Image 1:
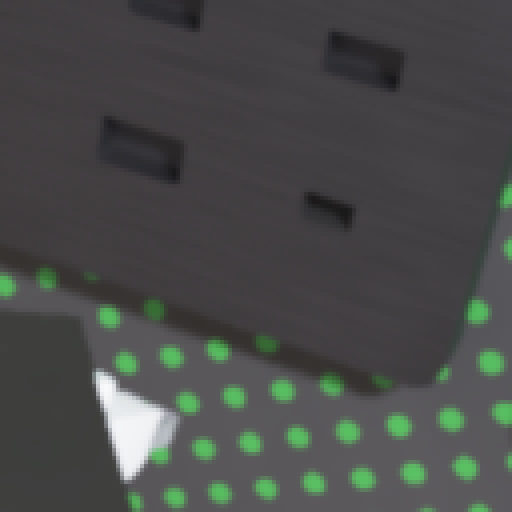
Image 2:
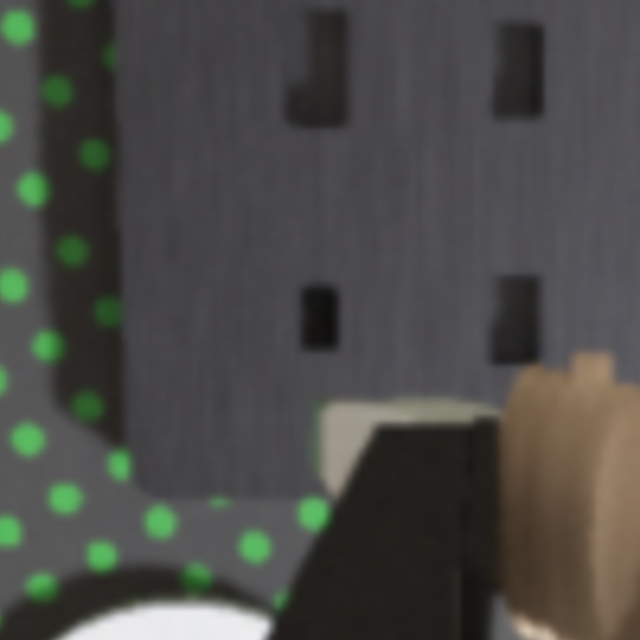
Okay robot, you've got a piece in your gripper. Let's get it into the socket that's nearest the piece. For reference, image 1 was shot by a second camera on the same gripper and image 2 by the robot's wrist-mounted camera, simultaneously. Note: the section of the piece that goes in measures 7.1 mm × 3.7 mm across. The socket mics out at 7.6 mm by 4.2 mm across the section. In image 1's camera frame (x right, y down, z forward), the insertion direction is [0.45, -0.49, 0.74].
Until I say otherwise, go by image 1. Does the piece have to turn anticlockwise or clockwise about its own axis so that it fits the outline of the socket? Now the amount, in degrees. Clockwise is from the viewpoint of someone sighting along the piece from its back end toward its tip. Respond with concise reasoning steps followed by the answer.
Across its tip, its midline runs from (145, 429) to (154, 406)
Matched to the socket, that would run from (146, 429) to (154, 405)
So it's rolled about 2° clockwise
So: Anticlockwise, 2°
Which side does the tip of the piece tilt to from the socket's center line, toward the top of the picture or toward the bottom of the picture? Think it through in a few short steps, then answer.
Tip at (150, 417)
10 mm back along its center line: (116, 426)
If it were straight, that would be at (113, 461)
The difference has a component of 31.0 px toward the top of the picture
At about 7.85 px/mm, that's 31.0 / 7.85 = 3.9 mm
Its back end leans asin(3.9 / 10) = 23° that way, so its tip points toward the bottom of the picture
So: Down
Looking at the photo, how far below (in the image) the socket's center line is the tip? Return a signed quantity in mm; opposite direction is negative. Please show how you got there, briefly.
Tip at (150, 417), socket at (326, 211)
Gap along the axis ≈ 64.4 mm
Pushed straight in, it lands at (334, 194)
Its miss has a component of 18.6 px toward the top of the picture
Scale that way ≈ 6.7 px/mm
Offset = 18.6 / 6.7 = 2.8 mm
So: -2.8
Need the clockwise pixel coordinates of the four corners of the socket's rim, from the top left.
(304, 189), (356, 206), (349, 233), (297, 216)
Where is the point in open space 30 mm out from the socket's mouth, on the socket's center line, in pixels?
(249, 305)
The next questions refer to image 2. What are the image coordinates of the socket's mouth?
(319, 318)
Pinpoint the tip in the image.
(327, 434)
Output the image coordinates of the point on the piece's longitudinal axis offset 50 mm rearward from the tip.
(584, 517)
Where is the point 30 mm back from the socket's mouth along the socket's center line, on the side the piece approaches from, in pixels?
(309, 362)
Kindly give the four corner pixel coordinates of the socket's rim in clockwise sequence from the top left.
(300, 285), (337, 285), (338, 351), (301, 351)
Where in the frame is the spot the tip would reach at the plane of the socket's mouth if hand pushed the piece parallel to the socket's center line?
(344, 323)
